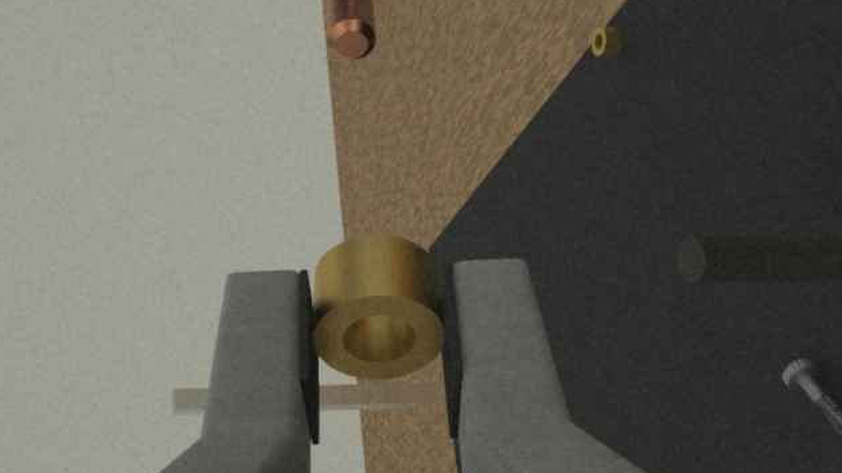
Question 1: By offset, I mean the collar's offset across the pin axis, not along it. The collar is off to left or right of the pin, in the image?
Right

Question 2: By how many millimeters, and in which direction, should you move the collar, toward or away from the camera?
0.8 mm away from the camera
